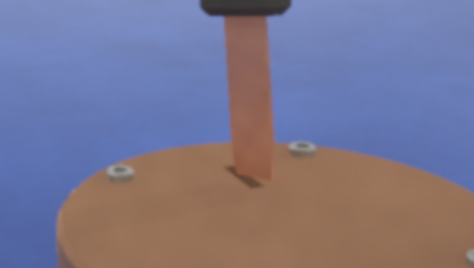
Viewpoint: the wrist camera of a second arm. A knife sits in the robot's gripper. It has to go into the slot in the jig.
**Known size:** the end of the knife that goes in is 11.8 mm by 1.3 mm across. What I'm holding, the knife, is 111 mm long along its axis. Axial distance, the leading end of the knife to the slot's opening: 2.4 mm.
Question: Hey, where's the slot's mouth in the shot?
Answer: [243, 176]
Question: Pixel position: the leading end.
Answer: [254, 177]
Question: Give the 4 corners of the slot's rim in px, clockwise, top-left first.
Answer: [223, 167], [235, 165], [264, 186], [251, 188]
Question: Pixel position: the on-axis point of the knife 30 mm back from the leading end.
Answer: [246, 45]
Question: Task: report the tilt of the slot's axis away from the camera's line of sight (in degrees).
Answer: 69 degrees
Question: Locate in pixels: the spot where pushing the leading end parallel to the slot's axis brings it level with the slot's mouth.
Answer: [254, 186]
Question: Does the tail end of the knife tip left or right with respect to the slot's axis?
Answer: left
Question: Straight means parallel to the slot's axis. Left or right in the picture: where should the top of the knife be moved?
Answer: Right
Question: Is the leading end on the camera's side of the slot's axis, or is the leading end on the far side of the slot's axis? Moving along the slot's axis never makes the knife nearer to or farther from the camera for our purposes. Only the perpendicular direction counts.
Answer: camera's side
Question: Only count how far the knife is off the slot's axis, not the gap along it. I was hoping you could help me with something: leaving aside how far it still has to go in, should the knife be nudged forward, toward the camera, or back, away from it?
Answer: back
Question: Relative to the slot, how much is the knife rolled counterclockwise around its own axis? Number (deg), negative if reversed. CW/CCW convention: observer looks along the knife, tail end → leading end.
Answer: 20
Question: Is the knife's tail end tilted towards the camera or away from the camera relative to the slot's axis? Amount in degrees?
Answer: away, 9 degrees
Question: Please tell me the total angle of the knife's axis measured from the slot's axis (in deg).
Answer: 10 degrees
